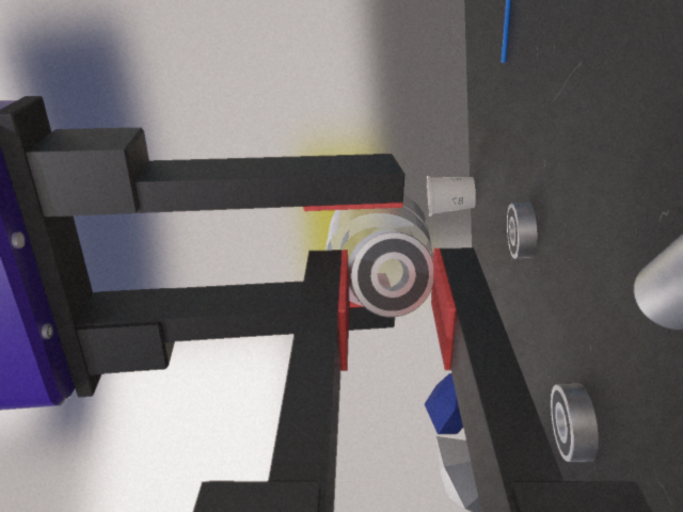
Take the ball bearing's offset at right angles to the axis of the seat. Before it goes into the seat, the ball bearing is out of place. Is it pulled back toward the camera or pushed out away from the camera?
Pulled back
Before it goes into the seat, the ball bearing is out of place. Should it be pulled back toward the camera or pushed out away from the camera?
Pushed out
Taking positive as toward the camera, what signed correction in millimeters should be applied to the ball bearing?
-2.5 mm
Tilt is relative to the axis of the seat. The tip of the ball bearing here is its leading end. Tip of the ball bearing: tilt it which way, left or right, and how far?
12° to the right
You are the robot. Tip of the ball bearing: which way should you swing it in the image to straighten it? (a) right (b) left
a
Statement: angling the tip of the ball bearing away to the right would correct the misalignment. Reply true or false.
true
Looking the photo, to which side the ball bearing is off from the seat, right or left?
Right
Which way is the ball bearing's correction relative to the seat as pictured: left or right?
Left
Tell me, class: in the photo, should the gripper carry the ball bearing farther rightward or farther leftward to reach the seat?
It should carry it farther leftward.
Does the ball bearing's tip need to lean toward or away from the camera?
It needs to lean toward the camera.
